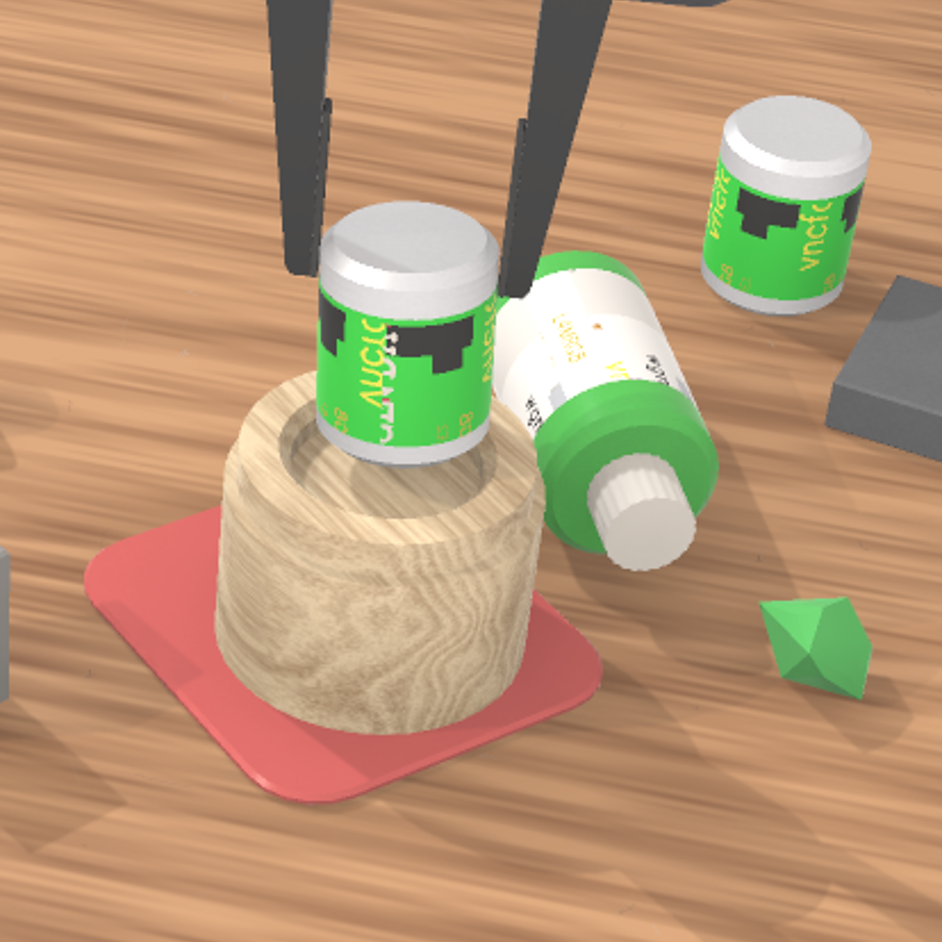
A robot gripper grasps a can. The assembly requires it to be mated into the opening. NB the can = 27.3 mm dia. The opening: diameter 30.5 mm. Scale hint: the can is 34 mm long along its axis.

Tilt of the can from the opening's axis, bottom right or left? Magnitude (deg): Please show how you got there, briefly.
Bottom at [402, 429]
30 mm back along its center line: [408, 261]
If it were straight, that would be at [418, 271]
The difference has a component of 10.9 px left
At about 6.58 px/mm, that's 10.9 / 6.58 = 1.7 mm
Its upper end leans asin(1.7 / 30) = 3° that way, so its bottom points right
Answer: right, 3°

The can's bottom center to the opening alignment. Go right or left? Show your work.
Bottom at [402, 429], opening at [387, 450]
Gap along the axis ≈ 1.4 mm
Pushed straight in, it lands at [401, 436]
Its miss has a component of 11.9 px right
Scale that way ≈ 6.35 px/mm
Offset = 11.9 / 6.35 = 1.9 mm
Answer: left

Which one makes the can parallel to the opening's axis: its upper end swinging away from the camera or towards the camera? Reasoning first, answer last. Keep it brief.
If it were straight, the can would be seen about 54° from end-on
It's seen about 59° from end-on
Its upper end leans 59 - 54 = 5° away from the camera, so its bottom points towards the camera
Answer: towards

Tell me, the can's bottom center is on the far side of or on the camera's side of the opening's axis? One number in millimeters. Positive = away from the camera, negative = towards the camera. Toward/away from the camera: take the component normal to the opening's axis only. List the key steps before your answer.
Bottom at [402, 429], opening at [387, 450]
Gap along the axis ≈ 1.4 mm
Pushed straight in, it lands at [401, 436]
Its miss has a component of 15.8 px away from the camera
Scale that way ≈ 3.8 px/mm
Offset = 15.8 / 3.8 = 4.2 mm
Answer: 4.2
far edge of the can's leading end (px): [406, 391]
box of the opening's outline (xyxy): [291, 393, 484, 510]
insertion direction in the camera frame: [-0.04, 0.77, 0.64]
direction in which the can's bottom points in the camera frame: [0.01, 0.83, 0.56]
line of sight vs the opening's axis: 53°
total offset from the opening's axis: 4.6 mm
